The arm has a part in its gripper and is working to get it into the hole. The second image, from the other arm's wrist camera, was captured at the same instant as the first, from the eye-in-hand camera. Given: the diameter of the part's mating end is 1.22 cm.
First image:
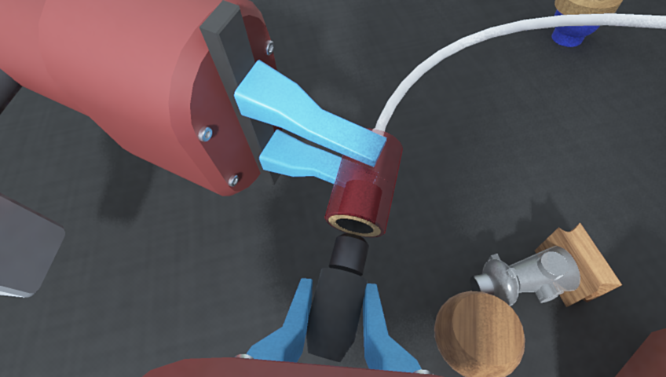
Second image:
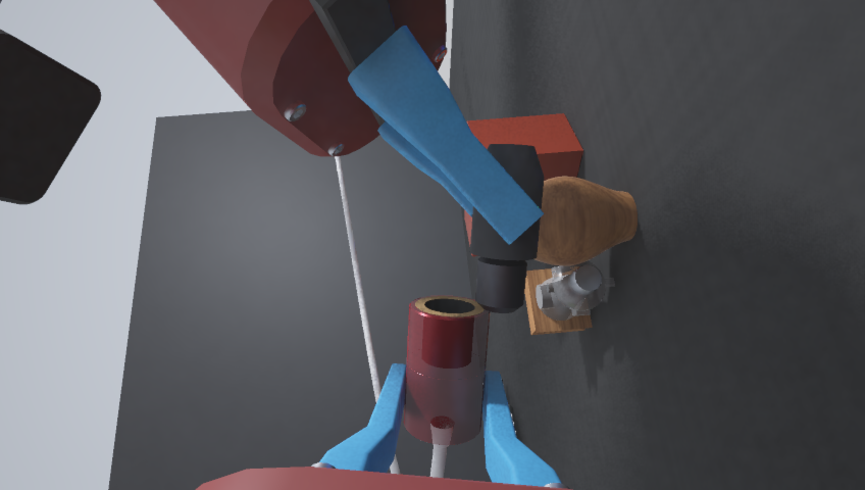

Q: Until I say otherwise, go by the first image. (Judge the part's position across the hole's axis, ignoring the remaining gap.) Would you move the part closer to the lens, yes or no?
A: Yes
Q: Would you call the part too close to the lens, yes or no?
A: No
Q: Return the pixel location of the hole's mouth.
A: x=354, y=226
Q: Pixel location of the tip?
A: x=353, y=237
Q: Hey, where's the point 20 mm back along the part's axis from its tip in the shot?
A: x=339, y=292
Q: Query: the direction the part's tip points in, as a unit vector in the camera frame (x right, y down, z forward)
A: [0.25, -0.88, 0.40]
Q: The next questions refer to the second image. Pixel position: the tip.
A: x=498, y=308
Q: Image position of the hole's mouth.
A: x=449, y=305
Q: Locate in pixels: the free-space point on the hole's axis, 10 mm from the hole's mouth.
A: x=452, y=267
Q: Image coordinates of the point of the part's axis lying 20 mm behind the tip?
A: x=504, y=230
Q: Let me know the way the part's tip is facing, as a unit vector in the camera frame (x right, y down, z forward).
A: [-0.05, 0.99, 0.16]
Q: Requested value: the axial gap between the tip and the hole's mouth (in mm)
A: 0.1
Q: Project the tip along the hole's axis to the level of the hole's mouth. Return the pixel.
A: x=498, y=308
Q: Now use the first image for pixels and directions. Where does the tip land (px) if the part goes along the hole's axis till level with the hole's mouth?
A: x=353, y=237
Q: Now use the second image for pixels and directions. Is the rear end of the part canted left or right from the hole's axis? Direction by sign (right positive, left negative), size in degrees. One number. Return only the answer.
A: 0
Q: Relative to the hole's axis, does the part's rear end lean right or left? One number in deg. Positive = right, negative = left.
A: 0
